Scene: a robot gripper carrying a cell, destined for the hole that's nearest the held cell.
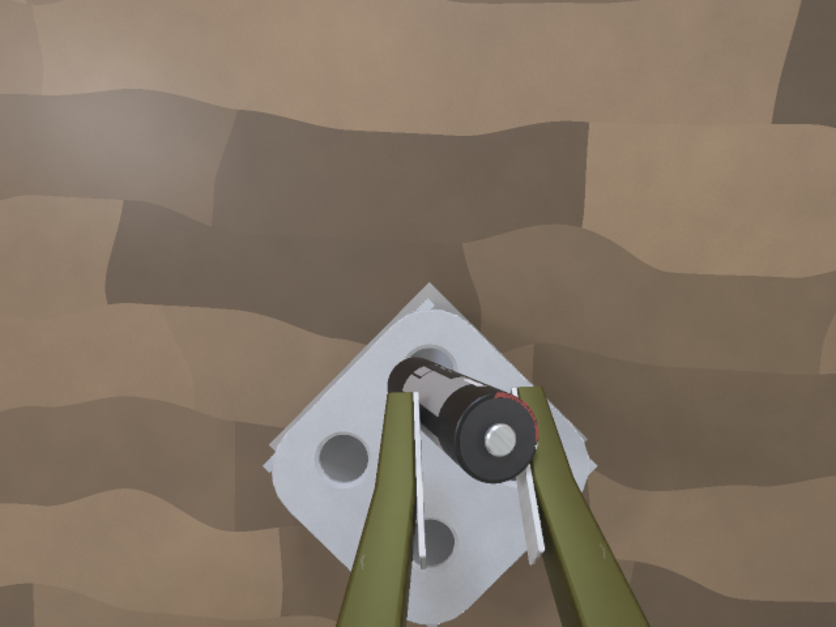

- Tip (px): [414, 385]
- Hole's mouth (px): [429, 373]
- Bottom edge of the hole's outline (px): [429, 397]
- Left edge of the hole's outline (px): [404, 373]
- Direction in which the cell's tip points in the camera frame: [-0.27, -0.03, 0.96]
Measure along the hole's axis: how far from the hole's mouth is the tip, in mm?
Unclear from nearly end-on: about 25 to 42 mm. A side view would settle it.
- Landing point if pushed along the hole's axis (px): [415, 368]
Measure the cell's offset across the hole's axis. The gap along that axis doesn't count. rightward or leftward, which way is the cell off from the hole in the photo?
leftward
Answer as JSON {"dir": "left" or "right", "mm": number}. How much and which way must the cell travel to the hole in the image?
{"dir": "right", "mm": 4}
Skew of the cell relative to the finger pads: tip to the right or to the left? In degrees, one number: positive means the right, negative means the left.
-15.4
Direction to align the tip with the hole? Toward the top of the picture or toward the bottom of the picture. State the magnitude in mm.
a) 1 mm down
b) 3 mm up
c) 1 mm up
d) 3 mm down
a
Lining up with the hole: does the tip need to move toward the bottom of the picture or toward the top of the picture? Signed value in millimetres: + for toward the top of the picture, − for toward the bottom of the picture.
-1
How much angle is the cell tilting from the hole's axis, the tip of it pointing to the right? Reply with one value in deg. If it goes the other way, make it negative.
-15.4
